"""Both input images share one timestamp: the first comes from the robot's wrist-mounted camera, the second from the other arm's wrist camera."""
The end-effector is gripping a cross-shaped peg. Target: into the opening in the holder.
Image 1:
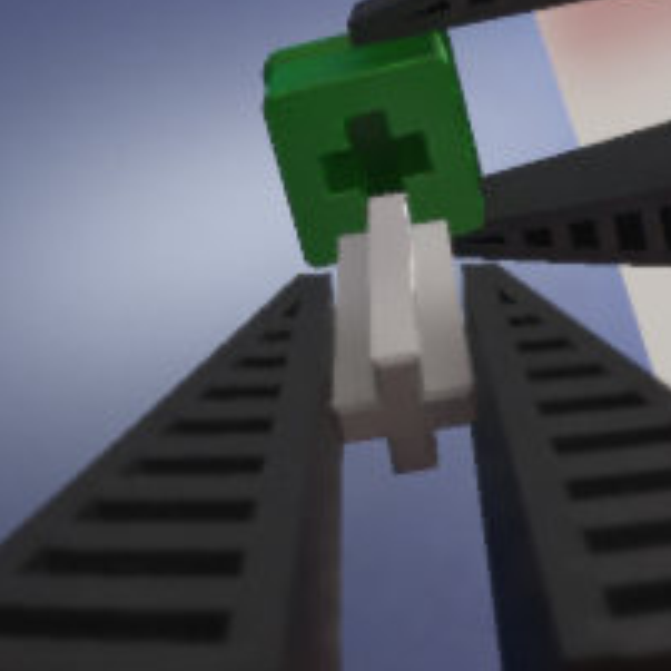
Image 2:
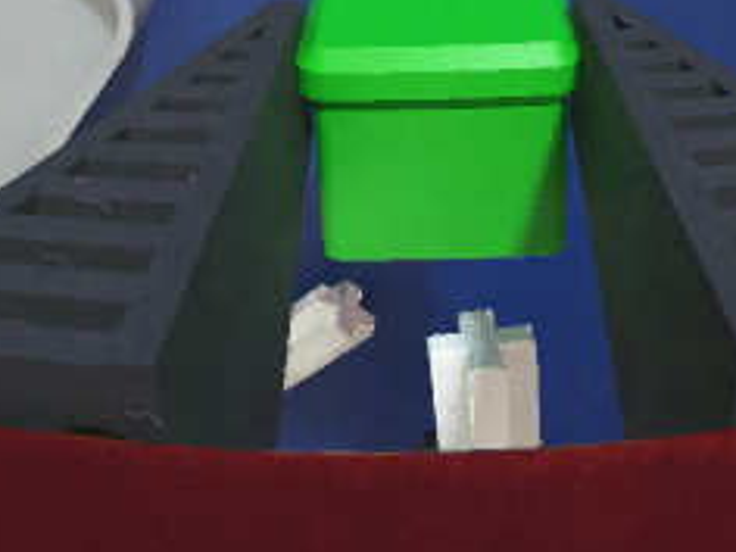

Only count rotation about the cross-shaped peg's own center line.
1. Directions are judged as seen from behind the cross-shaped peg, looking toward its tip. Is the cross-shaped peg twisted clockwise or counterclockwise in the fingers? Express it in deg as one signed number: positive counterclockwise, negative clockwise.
6
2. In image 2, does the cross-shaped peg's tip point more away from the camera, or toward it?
toward
